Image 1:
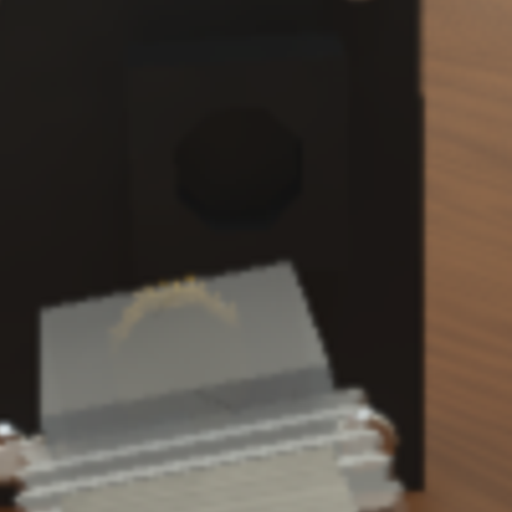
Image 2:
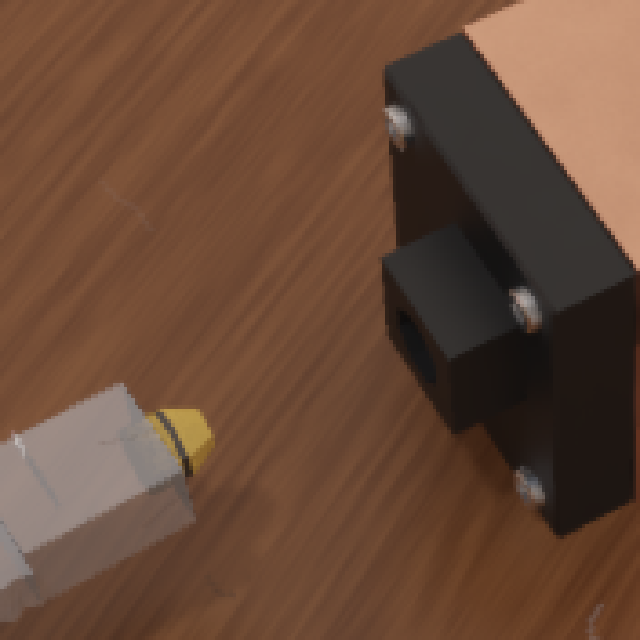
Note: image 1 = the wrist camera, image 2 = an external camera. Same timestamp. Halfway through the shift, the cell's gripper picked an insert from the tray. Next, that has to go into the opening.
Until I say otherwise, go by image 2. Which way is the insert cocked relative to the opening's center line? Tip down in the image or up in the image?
Up
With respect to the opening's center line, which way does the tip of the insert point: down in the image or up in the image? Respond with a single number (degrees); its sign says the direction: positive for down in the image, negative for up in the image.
-2
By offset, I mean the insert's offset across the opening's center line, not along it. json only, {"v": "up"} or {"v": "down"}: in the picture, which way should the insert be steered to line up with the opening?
{"v": "down"}
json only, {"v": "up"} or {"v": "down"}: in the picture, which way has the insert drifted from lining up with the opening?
{"v": "up"}
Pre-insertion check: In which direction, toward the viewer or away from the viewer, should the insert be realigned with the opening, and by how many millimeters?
Toward the viewer, 7 mm
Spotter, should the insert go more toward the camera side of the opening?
Yes
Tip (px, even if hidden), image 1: (174, 328)
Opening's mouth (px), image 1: (239, 170)
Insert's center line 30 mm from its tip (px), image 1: (201, 489)
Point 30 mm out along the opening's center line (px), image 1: (254, 277)
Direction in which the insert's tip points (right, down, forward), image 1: [0.01, -0.34, 0.94]
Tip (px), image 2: (204, 427)
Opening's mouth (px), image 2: (417, 347)
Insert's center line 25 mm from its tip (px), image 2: (19, 524)
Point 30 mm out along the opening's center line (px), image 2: (196, 453)
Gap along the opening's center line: 27 mm
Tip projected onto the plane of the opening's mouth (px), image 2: (397, 334)
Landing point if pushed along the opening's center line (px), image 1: (171, 227)
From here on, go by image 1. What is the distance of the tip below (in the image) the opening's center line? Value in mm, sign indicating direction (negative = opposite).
5
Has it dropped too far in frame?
Yes
